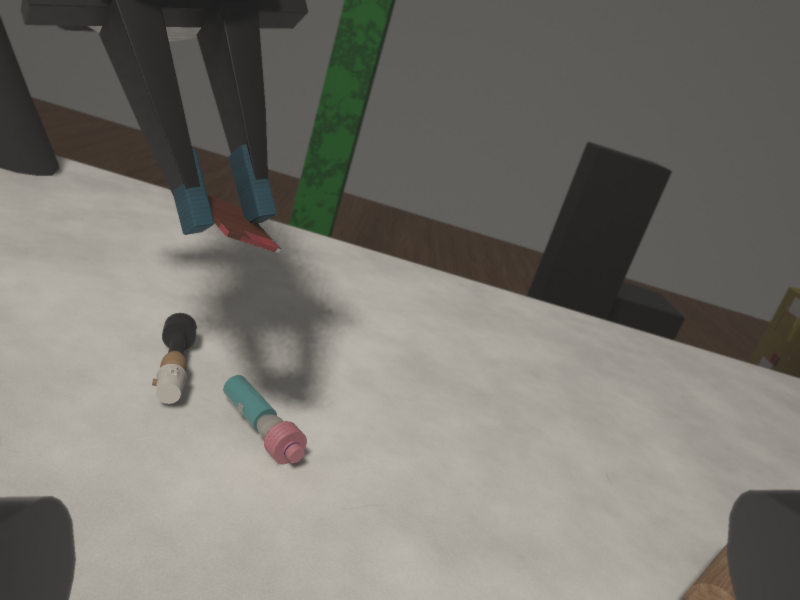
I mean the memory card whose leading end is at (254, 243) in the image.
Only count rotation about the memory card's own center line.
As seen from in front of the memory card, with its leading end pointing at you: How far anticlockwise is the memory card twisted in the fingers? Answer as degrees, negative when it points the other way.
-28
